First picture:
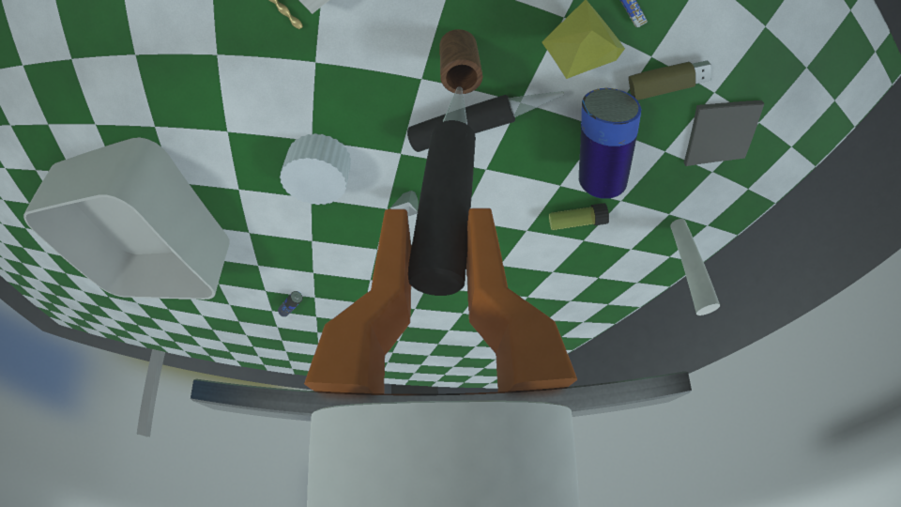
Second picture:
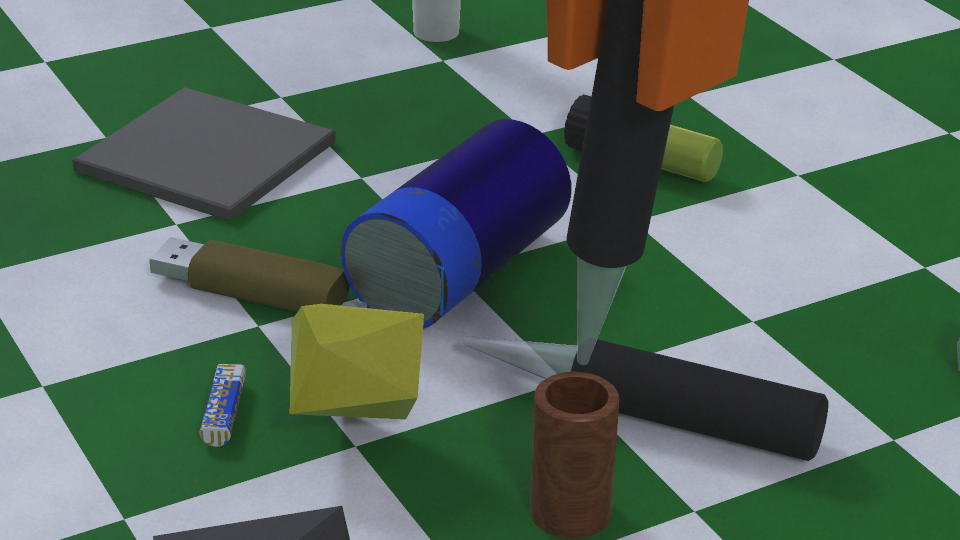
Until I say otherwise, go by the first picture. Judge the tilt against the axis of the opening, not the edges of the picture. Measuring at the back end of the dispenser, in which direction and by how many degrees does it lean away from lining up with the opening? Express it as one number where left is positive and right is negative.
+6.8°
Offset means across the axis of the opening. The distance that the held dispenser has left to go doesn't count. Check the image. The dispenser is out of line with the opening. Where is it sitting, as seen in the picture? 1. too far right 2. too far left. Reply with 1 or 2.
2
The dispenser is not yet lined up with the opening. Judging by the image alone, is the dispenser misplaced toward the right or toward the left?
Toward the left
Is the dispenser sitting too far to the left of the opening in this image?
Yes
